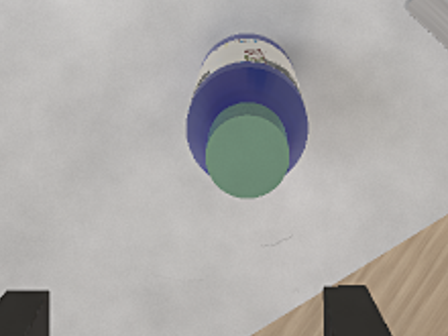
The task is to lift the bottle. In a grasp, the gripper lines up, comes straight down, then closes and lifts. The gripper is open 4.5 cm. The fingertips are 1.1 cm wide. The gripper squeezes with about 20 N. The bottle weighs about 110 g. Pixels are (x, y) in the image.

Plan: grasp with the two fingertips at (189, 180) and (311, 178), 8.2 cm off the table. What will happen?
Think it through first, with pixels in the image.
Way in: clear.
The fingers overlap it by 2.7 cm from their tips.
They meet a corner or a slope.
That's too steep for friction to hold.
Answer: It slips out of the fingers as they lift.
